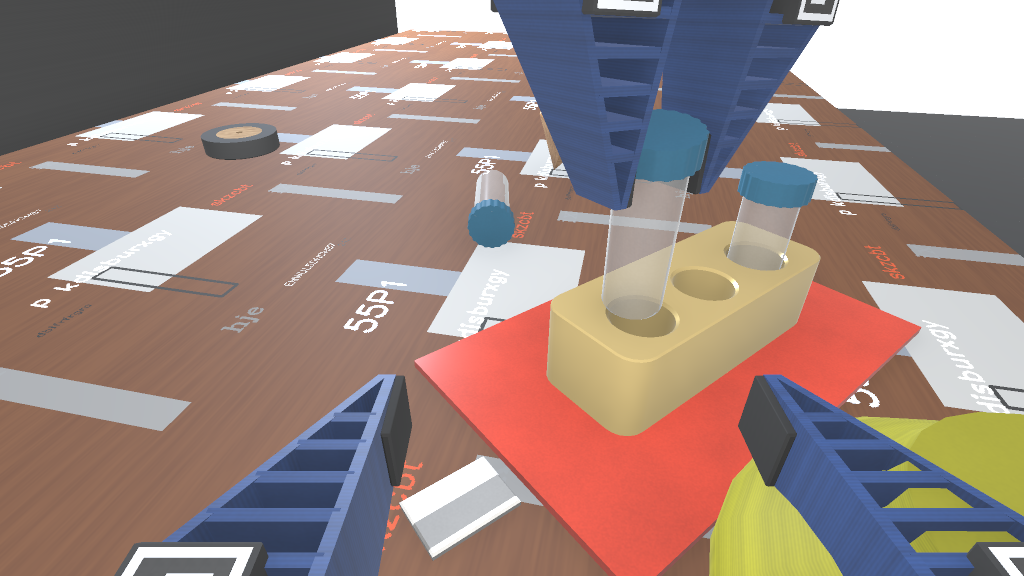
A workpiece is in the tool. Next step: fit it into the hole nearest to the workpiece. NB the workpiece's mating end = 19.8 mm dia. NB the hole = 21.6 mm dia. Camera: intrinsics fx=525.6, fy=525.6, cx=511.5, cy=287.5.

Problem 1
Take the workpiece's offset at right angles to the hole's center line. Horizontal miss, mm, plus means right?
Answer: -4 mm
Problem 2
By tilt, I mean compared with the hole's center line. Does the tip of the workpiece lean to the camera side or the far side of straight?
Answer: It leans to the far side, by 10°.
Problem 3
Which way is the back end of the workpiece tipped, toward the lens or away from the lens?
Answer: Toward the lens
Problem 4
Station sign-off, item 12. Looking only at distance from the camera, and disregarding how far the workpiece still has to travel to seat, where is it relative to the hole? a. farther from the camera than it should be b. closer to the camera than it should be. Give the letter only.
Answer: a
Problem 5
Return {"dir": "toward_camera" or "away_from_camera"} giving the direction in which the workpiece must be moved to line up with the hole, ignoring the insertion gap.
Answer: {"dir": "toward_camera"}
